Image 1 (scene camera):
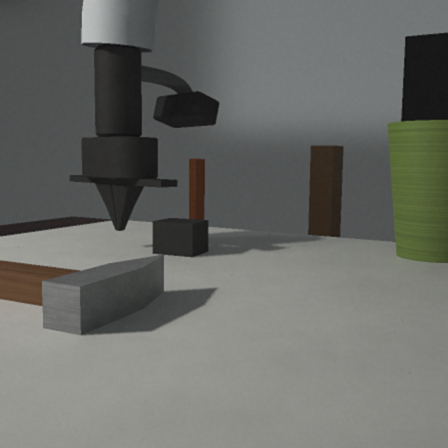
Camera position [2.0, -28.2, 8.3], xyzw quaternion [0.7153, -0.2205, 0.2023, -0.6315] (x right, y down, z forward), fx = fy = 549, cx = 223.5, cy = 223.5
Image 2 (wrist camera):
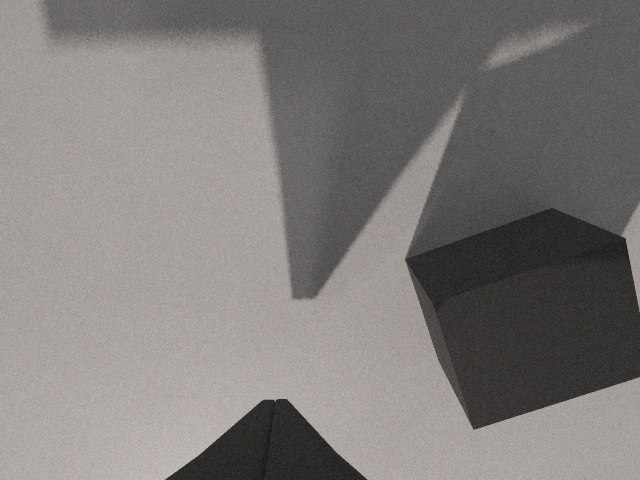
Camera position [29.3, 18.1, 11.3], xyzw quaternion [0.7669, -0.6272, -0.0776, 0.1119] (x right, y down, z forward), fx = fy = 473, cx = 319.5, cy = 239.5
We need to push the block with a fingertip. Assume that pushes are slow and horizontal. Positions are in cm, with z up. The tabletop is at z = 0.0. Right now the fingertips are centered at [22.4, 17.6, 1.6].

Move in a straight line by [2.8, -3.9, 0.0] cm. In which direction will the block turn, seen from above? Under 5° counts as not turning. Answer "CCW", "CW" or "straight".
straight
